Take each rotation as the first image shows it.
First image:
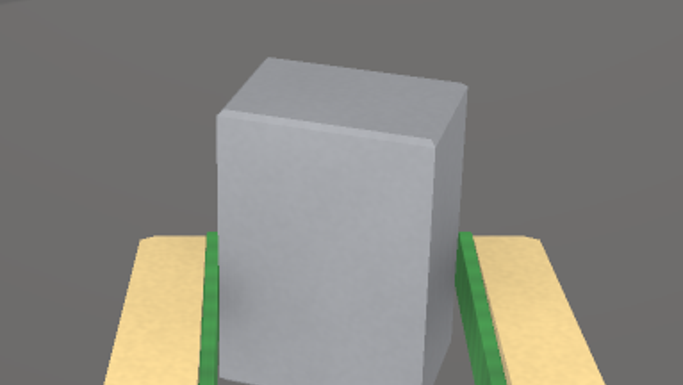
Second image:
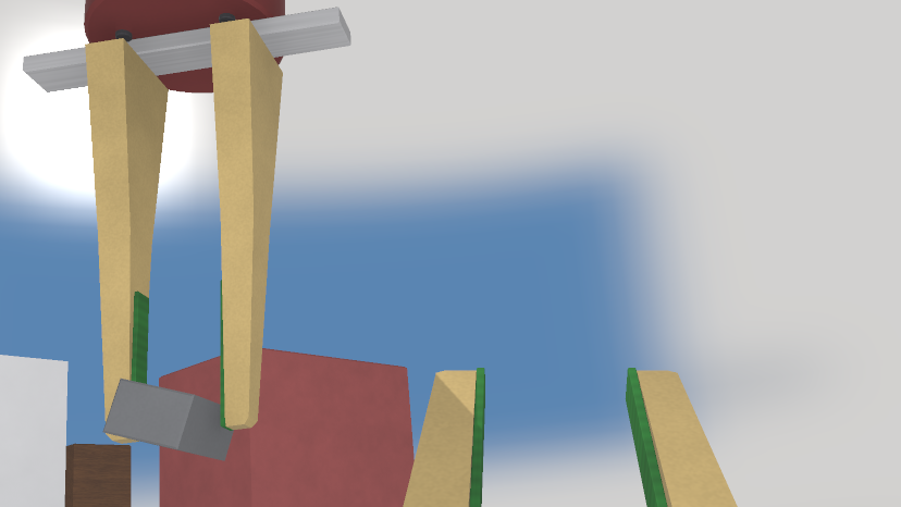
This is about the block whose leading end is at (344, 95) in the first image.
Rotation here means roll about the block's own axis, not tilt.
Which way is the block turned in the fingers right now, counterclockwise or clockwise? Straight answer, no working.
clockwise
